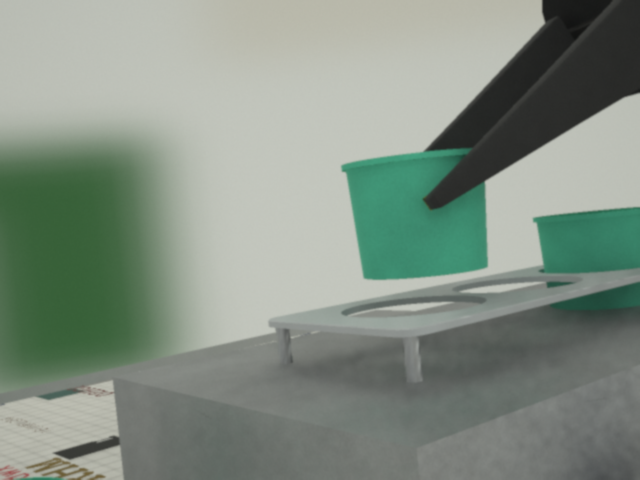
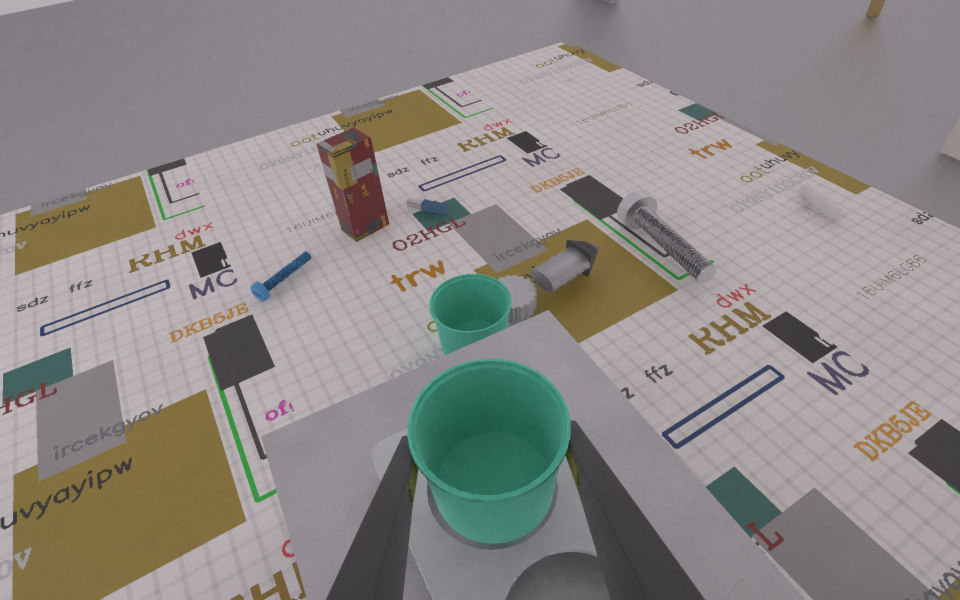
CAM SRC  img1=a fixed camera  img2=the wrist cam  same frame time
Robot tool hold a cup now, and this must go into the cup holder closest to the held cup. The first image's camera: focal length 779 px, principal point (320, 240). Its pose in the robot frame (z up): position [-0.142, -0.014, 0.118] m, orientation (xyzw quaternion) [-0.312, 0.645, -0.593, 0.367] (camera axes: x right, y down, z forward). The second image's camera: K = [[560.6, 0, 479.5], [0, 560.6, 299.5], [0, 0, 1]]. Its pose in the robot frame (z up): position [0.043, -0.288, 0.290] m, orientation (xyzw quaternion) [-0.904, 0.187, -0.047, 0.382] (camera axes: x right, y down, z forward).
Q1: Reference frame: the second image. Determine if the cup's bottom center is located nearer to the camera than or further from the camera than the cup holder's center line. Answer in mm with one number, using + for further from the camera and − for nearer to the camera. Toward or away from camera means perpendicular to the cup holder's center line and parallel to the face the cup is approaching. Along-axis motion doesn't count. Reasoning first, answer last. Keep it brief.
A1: The second image: bottom at (493, 483), cup holder at (492, 482)
The first image: bottom at (425, 271), cup holder at (413, 305)
Let g be the gap along the axis, d the offset away from the second image's camera, and s the offset to the right in the second image
s ≈ 0.6 mm
In the second image it looks -0.2 mm out along the axis: 0.46 g + 0.89 d = -0.2
In the first image it looks 11.7 mm out along the axis: 0.99 g - 0.04 d + 0.11 s = 11.7
Solving: g = 11.5 mm, d = -6.2 mm
Answer: -6.2
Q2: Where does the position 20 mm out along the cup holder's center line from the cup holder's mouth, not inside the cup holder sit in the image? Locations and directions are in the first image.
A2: (407, 249)
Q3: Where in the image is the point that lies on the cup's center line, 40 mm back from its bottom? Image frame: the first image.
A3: (413, 160)
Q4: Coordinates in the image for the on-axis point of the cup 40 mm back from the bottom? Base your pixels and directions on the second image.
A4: (488, 423)
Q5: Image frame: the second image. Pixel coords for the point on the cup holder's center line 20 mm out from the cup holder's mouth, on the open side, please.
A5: (489, 456)
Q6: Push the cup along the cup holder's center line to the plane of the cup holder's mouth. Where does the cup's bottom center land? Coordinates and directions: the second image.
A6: (494, 497)
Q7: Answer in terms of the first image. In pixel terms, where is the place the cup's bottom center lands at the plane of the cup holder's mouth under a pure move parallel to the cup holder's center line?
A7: (428, 303)
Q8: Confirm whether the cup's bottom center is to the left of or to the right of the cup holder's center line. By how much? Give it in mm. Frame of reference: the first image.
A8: right, 5.4 mm
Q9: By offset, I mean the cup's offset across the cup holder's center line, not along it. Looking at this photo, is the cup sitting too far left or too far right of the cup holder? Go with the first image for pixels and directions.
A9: It's sitting too far right.
